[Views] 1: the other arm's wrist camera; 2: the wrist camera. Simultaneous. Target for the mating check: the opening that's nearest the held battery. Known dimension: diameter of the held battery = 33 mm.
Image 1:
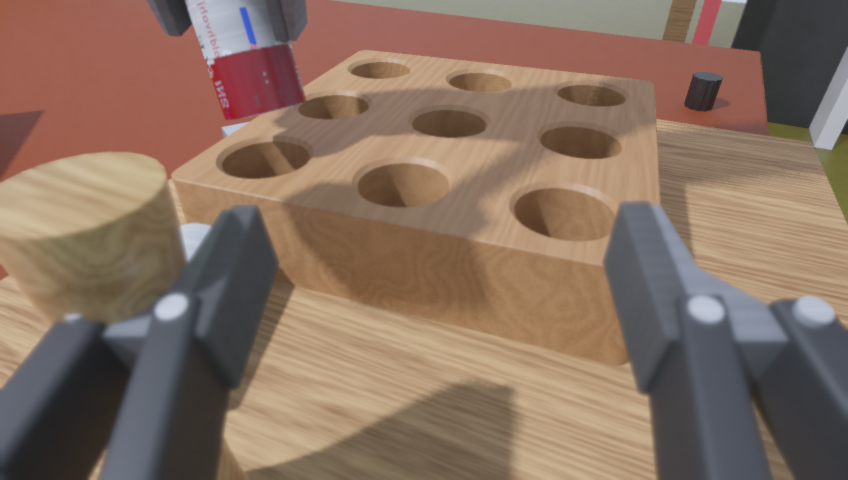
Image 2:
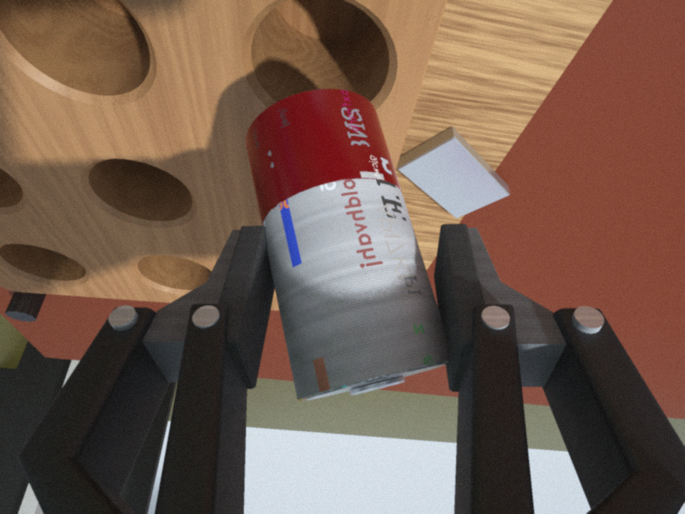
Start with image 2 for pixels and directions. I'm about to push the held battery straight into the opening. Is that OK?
No. Tilt the held battery's back end 17° left and 11° closer to the camera, pivoting on its tip. Move the held battery 5.5 mm closer to the camera. Then push it straight in.
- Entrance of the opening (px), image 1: (265, 155)
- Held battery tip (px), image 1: (266, 111)
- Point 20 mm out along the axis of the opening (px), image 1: (256, 109)
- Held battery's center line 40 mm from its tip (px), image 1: (234, 5)
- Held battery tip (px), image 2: (312, 133)
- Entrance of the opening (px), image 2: (319, 69)
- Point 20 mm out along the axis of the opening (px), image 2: (315, 124)
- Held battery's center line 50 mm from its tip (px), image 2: (363, 330)
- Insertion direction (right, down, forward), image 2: [0.03, -0.86, 0.52]
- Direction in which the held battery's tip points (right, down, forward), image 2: [-0.24, -0.92, 0.30]
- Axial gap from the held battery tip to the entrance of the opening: 17.3 mm
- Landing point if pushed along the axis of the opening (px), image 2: (316, 87)
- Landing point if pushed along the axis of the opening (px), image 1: (274, 150)
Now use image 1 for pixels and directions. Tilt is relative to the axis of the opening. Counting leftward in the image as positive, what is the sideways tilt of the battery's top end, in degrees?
7°
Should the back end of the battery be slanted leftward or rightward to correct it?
It should be slanted rightward.
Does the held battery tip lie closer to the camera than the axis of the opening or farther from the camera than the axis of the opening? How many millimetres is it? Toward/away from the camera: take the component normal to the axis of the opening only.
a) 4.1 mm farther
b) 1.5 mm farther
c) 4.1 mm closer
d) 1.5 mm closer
a
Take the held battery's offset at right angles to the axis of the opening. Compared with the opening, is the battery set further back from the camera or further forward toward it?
Further back
